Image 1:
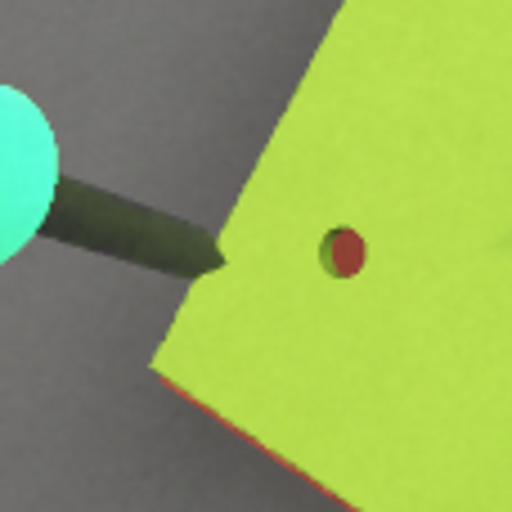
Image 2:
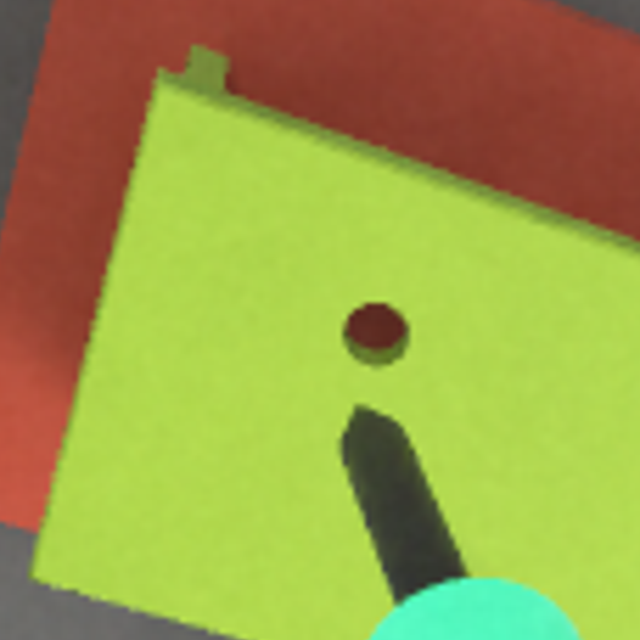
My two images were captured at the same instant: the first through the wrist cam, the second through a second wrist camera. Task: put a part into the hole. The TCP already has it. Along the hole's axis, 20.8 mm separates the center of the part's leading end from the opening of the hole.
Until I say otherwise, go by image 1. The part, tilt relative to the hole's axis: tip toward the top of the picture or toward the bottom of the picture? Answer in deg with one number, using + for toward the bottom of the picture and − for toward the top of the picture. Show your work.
Tip at (223, 263)
30 mm back along its center line: (46, 203)
If it were straight, that would be at (39, 265)
The difference has a component of 62.4 px toward the top of the picture
At about 14.59 px/mm, that's 62.4 / 14.59 = 4.3 mm
Its tail end leans asin(4.3 / 30) = 8° that way, so its tip points toward the bottom of the picture
Answer: +8

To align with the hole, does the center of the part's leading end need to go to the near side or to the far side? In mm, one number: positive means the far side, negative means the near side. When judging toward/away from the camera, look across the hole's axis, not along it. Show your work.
Image 1: tip at (223, 263), hole at (342, 252)
Image 2: tip at (359, 409), hole at (376, 335)
Let g be the gap along the axis, d the offset away from image 1's camera, and s the offset downward in image 1
s ≈ 0.8 mm
In image 1 it looks 10.1 mm out along the axis: 0.36 g + 0.93 d - 0.01 s = 10.1
In image 2 it looks 4.8 mm out along the axis: 0.35 g - 0.92 d + 0.17 s = 4.8
Solving: g = 20.8 mm, d = 2.8 mm
Answer: -2.8
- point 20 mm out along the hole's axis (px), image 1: (257, 252)
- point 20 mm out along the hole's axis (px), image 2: (380, 442)
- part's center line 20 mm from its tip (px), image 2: (409, 532)
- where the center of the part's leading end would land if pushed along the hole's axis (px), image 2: (357, 300)
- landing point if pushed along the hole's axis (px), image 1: (314, 261)
